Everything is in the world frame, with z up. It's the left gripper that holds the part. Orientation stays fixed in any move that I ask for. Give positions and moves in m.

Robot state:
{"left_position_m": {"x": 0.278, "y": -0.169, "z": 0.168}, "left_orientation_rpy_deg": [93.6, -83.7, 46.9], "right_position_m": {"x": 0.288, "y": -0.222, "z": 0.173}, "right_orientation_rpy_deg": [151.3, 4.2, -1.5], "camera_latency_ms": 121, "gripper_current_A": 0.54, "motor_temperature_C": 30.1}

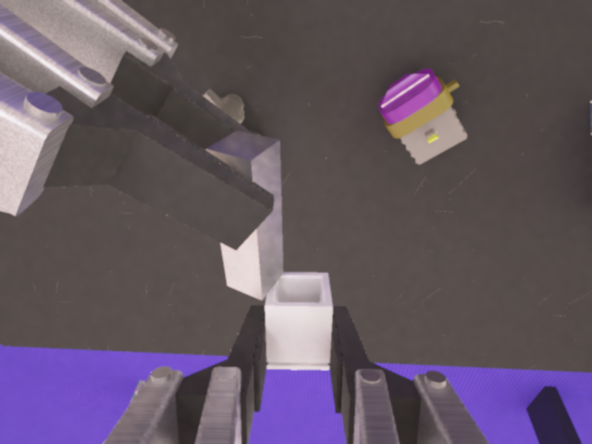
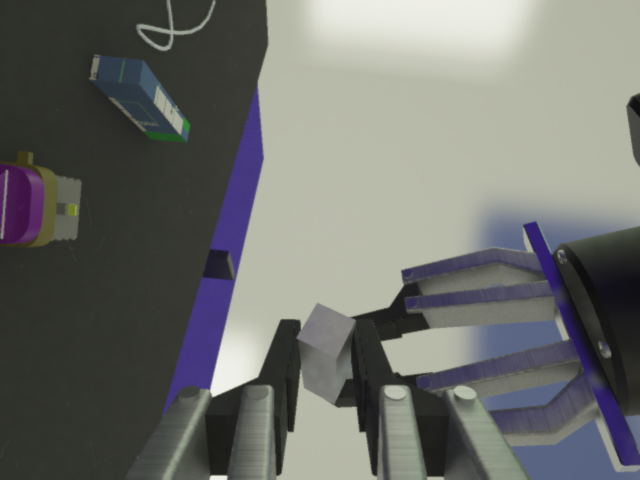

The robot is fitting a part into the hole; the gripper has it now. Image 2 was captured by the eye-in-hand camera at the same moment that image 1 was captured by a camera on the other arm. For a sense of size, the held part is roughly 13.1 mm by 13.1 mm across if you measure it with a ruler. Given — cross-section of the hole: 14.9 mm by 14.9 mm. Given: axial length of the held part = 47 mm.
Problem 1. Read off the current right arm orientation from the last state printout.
[151.3, 4.2, -1.5]
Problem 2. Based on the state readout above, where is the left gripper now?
{"x": 0.278, "y": -0.169, "z": 0.168}
